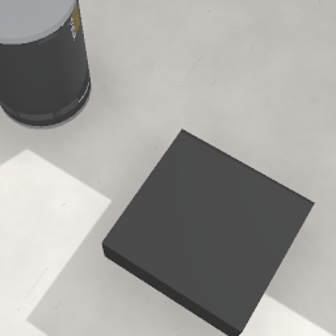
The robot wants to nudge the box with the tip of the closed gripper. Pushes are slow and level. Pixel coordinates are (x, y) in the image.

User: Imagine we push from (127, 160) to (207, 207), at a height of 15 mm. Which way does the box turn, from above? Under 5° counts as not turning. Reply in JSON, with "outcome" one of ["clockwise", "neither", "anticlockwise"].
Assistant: {"outcome": "clockwise"}
